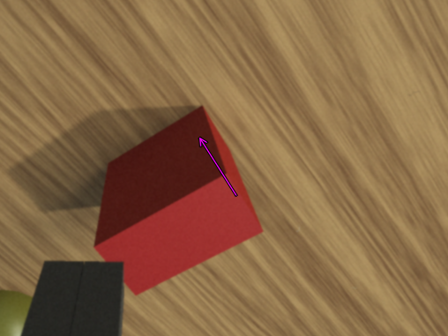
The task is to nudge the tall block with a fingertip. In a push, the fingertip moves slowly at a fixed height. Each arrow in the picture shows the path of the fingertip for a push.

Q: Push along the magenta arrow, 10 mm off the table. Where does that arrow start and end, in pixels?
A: From (236, 195) to (200, 138)

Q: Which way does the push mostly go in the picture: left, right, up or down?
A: up

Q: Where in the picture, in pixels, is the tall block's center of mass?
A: (172, 191)

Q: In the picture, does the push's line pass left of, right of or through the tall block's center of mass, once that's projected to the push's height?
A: Right of it

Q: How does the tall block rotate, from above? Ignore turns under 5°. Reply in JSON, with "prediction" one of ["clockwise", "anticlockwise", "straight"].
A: {"prediction": "anticlockwise"}
